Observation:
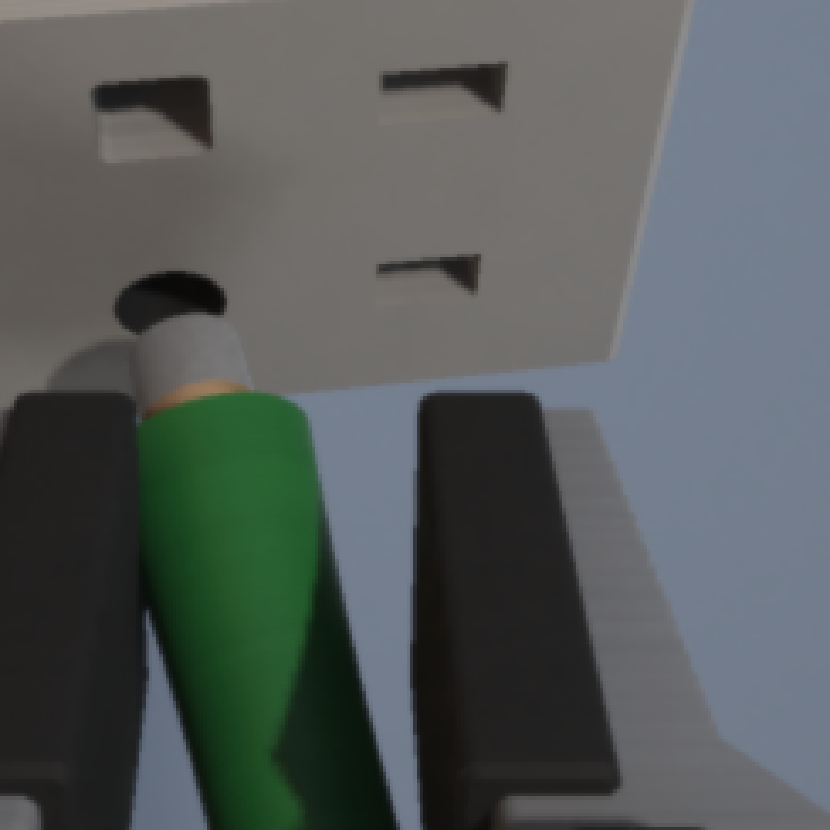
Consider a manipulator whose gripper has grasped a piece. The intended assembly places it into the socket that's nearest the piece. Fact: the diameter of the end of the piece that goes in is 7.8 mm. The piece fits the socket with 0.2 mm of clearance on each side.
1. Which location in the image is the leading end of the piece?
(182, 347)
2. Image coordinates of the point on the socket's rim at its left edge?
(114, 311)
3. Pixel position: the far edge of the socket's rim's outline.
(173, 338)
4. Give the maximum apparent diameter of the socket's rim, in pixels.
112
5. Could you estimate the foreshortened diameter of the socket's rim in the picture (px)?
67
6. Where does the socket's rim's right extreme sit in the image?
(226, 300)
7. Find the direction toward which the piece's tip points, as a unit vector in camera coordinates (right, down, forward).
[-0.26, -0.69, 0.68]
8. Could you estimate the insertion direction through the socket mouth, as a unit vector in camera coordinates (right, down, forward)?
[-0.12, -0.69, 0.71]
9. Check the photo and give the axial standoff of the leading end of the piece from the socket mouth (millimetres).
6
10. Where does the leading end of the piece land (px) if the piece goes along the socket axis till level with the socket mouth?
(176, 273)
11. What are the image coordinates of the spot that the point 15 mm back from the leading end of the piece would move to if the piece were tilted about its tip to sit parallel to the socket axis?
(198, 548)
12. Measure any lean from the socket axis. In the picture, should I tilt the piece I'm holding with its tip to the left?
No
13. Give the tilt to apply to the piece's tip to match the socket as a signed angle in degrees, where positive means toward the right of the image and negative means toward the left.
+8°
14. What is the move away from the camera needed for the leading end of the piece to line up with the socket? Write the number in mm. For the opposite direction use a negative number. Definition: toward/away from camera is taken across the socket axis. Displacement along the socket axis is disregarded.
4
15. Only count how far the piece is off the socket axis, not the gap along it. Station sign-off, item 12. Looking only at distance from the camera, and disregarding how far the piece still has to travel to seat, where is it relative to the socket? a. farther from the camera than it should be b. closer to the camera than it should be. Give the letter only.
b
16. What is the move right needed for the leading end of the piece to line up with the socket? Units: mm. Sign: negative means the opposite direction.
-1
